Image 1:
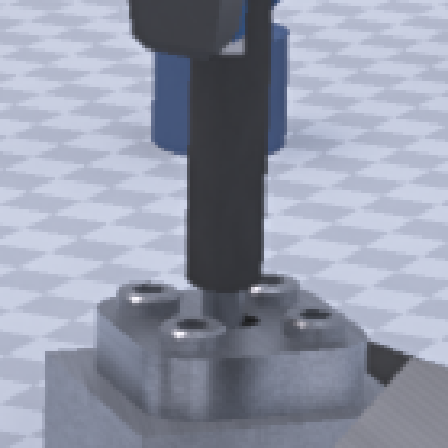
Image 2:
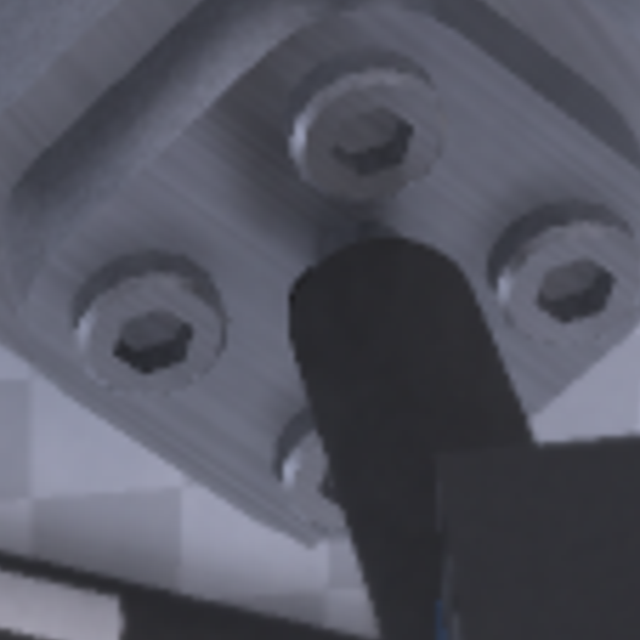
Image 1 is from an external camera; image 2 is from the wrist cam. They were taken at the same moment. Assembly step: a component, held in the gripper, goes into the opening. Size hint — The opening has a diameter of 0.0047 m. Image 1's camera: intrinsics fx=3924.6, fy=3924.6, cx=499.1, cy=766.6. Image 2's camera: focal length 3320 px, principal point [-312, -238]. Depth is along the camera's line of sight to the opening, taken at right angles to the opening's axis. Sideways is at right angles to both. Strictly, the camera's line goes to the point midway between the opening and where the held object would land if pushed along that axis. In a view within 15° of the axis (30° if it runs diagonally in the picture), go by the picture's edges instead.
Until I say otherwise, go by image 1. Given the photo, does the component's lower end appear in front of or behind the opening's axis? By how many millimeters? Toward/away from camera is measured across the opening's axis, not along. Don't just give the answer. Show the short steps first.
Image 1: tip at [222, 320], opening at [237, 320]
Image 2: tip at [361, 262], opening at [340, 297]
Let g be the gap along the axis, d the offset away from image 1's camera, and s the offset to the right in image 1
s ≈ -1.6 mm
In image 1 it looks -0.1 mm out along the axis: 0.96 g + 0.29 d = -0.1
In image 2 it looks -1.1 mm out along the axis: 0.65 g + 0.76 d + 0.08 s = -1.1
Solving: g = 0.4 mm, d = -1.6 mm
Answer: 1.6 mm in front
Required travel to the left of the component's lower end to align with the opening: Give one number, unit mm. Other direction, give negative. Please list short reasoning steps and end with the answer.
Tip at [222, 320], opening at [237, 320]
Gap along the axis ≈ 0.4 mm
Pushed straight in, it lands at [222, 324]
Its miss has a component of 15.4 px to the left
Scale that way ≈ 9.74 px/mm
Offset = 15.4 / 9.74 = 1.6 mm
Answer: -1.6
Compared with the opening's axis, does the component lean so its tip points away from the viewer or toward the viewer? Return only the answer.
Away
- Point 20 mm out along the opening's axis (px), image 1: [243, 130]
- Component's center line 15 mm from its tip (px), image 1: [226, 185]
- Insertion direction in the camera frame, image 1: [-0.05, 0.92, 0.39]
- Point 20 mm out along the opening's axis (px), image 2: [463, 615]
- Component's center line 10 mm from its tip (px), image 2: [405, 383]
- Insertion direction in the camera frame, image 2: [-0.07, -0.48, 0.88]
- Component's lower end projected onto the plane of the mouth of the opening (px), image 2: [359, 256]
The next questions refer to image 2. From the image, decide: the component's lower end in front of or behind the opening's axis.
In front
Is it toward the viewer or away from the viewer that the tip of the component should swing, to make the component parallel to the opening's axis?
Toward
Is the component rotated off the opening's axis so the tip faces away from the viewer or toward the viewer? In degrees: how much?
9 deg away
